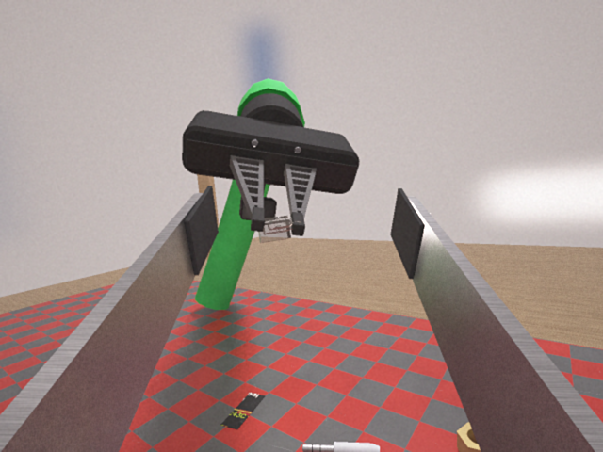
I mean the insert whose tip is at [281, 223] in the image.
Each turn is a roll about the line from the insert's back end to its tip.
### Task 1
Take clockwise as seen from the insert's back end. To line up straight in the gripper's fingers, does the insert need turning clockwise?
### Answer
no
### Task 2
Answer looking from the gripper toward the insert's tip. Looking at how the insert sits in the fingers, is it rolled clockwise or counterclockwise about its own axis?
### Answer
clockwise
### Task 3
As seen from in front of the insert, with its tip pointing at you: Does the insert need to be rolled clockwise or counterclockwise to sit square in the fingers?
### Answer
clockwise
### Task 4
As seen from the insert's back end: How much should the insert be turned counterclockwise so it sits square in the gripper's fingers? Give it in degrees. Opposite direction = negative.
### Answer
14
